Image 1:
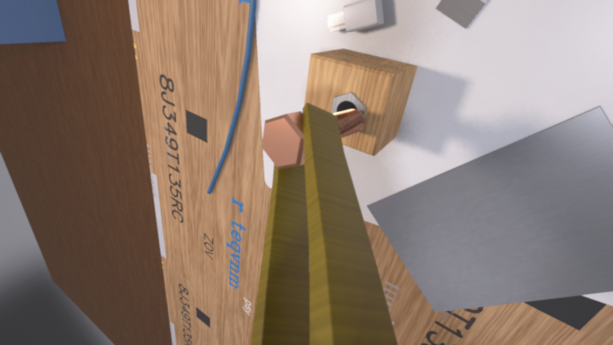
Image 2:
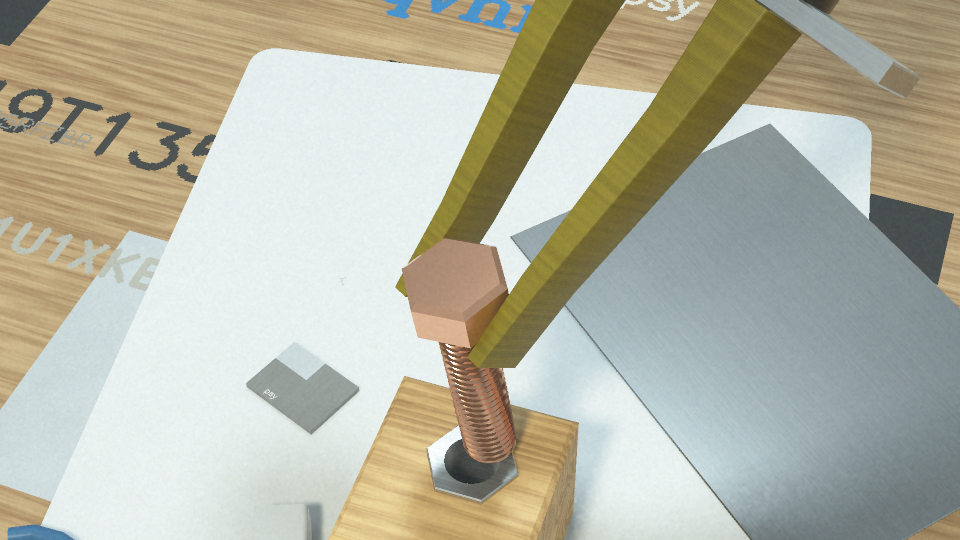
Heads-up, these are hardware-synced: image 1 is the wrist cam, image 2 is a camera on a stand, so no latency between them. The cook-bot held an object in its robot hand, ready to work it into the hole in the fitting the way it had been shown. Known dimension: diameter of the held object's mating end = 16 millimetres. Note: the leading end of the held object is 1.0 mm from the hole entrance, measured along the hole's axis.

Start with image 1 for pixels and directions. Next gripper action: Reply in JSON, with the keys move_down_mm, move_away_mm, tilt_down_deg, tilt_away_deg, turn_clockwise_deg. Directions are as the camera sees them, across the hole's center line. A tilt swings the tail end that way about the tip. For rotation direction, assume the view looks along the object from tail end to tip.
{"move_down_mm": -7.3, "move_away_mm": 2.9, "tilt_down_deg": 6, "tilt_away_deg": 1, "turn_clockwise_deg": 0}
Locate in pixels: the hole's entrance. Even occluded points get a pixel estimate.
(347, 112)
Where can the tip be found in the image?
(354, 120)
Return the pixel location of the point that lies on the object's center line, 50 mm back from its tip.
(313, 133)
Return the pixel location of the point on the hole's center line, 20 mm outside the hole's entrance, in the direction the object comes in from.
(333, 119)
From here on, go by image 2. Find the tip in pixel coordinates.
(490, 441)
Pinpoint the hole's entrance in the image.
(471, 460)
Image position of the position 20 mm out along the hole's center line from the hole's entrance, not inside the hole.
(470, 420)
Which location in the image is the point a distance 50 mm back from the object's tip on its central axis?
(468, 341)
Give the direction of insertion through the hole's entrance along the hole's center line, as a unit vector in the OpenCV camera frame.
[0.02, 0.65, 0.76]
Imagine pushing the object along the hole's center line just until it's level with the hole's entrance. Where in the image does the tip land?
(490, 443)
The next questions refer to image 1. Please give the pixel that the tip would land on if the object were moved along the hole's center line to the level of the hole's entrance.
(355, 120)
